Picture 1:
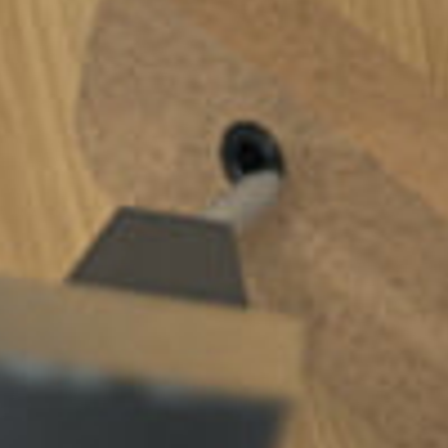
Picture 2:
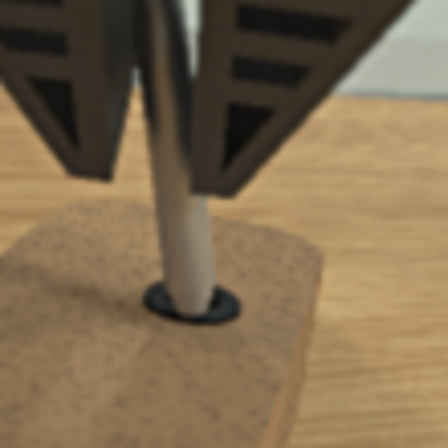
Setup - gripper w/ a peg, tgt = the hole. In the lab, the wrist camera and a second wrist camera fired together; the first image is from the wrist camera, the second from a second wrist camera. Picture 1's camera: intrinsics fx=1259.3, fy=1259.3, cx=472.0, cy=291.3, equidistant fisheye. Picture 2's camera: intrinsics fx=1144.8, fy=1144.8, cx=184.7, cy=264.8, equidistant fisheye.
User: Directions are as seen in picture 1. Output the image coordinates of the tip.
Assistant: (274, 180)

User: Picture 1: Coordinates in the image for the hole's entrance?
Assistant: (247, 162)

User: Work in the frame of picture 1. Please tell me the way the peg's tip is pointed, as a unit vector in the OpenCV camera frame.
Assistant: [0.58, -0.56, 0.59]

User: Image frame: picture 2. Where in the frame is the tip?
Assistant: (193, 310)

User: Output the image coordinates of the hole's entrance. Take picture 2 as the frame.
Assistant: (193, 296)

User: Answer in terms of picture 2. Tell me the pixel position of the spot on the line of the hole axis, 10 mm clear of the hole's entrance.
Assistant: (204, 212)

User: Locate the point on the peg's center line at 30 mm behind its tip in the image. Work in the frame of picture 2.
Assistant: (161, 37)

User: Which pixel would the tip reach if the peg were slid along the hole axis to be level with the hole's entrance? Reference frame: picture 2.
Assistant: (192, 314)

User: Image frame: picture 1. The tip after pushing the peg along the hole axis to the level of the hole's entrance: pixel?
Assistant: (277, 179)

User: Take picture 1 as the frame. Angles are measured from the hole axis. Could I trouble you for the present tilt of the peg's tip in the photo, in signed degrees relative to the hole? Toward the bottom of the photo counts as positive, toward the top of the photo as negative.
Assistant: -10°

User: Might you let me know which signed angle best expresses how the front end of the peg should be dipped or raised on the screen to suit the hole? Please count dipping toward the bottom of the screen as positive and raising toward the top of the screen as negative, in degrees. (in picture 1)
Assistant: +10°

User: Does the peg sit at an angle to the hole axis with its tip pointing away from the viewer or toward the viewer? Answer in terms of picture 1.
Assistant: Toward

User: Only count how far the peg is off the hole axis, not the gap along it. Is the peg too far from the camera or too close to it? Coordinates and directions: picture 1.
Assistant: Too close to the camera, by 3.9 mm.

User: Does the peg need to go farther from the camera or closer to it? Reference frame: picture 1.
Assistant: Farther from the camera, by 3.9 mm.
